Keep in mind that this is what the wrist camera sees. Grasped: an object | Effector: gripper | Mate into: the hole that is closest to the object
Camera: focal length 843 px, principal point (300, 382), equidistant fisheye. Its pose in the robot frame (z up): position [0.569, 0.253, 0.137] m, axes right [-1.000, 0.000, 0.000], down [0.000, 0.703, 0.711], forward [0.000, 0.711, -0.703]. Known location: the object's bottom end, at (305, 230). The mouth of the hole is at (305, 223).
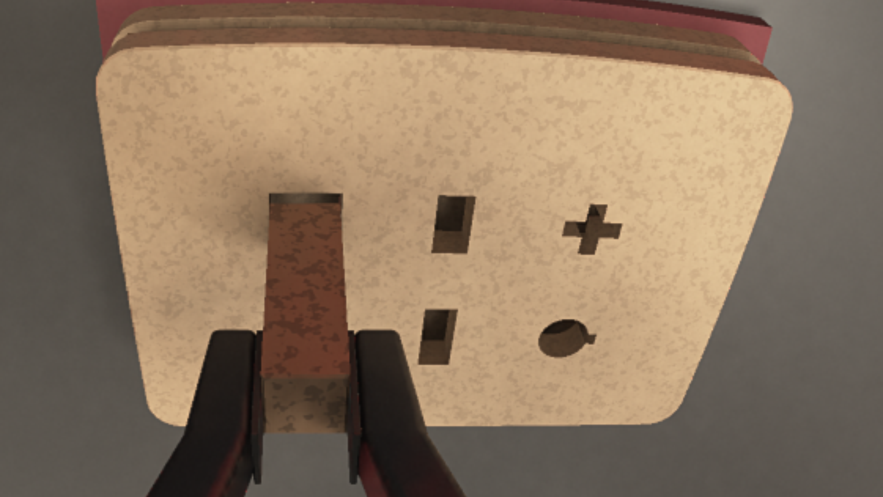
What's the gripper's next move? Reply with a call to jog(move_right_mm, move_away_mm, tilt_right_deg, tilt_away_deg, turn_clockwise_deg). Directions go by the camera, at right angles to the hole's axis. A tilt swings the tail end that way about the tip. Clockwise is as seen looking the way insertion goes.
jog(0.1, 0.0, 0, 0, 0)

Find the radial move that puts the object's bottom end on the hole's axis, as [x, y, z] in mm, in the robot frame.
[-0.1, 0.0, 0.0]

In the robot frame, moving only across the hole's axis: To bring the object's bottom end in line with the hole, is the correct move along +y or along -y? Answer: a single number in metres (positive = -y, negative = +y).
0.0000

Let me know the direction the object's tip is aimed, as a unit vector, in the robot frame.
[0.00, 0.00, -1.00]

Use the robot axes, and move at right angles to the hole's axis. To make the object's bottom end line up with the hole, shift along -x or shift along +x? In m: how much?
0.0001 m -x

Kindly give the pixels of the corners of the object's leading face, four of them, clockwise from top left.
(270, 202), (340, 202), (338, 258), (271, 258)

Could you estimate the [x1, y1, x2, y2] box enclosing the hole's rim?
[268, 193, 341, 252]

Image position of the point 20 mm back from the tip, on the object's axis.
(305, 311)

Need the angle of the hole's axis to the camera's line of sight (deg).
35

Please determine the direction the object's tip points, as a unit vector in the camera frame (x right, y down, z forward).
[0.00, -0.71, 0.70]

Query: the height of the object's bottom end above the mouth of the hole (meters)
0.0021

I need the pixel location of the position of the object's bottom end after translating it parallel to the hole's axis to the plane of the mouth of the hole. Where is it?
(305, 223)

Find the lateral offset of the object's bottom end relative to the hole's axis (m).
0.0001
